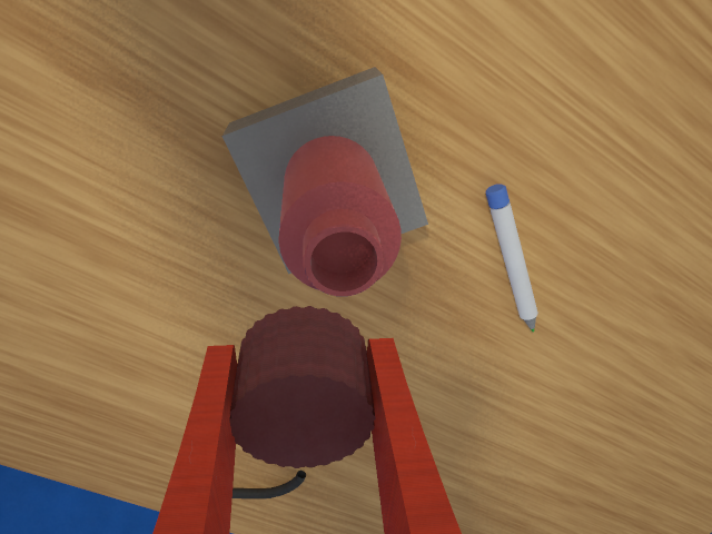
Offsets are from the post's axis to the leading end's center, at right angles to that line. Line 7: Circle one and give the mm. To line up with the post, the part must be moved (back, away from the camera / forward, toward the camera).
Forward, toward the camera, 3.2 mm
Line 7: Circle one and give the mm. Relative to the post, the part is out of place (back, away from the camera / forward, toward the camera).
Back, away from the camera, 3.2 mm
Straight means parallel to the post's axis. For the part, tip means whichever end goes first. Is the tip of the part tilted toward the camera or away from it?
toward
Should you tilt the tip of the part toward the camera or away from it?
away
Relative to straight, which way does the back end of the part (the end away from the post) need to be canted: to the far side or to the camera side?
Camera side
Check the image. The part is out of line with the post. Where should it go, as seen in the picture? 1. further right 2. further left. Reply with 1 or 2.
1
